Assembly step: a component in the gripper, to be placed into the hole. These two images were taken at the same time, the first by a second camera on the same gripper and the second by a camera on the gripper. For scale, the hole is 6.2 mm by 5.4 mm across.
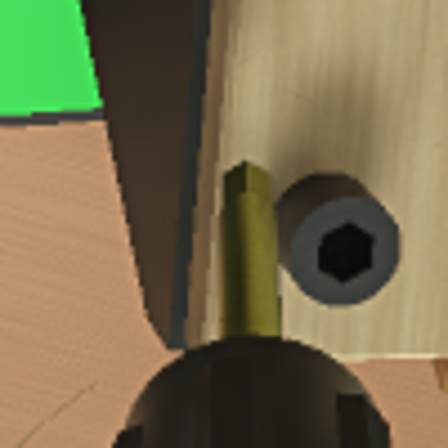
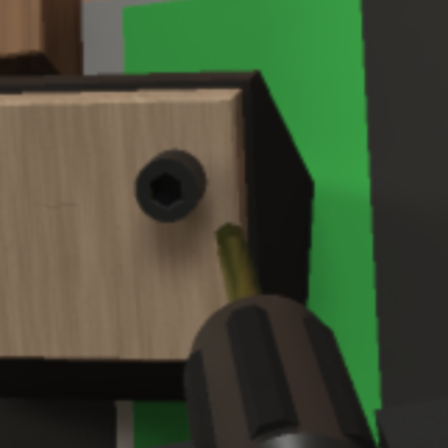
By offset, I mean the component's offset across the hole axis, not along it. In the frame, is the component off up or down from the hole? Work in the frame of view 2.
down

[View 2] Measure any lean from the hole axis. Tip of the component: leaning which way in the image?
Left

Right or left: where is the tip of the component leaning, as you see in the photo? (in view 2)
left

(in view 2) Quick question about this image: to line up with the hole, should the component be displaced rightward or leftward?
It should be displaced leftward.
